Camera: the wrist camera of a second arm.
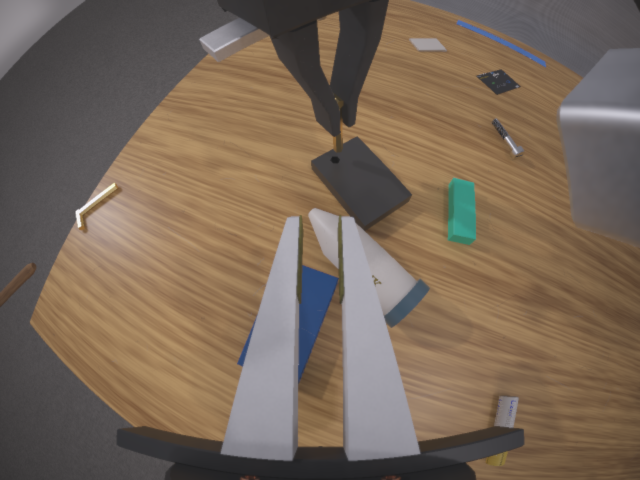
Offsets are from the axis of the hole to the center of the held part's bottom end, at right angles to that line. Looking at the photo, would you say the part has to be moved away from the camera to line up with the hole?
No

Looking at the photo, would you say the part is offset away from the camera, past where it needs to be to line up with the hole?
Yes

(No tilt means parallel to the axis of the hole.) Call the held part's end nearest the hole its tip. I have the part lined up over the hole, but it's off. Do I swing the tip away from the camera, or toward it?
Toward the camera.

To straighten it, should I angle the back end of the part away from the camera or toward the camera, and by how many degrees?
Away from the camera, 3 degrees

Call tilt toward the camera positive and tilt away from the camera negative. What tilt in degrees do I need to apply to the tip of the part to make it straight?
+3°

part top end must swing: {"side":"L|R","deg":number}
{"side":"R","deg":3}

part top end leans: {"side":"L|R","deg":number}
{"side":"L","deg":3}

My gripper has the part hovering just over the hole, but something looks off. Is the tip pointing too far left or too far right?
Too far right.

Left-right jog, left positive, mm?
2 mm

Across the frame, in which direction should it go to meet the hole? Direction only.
left
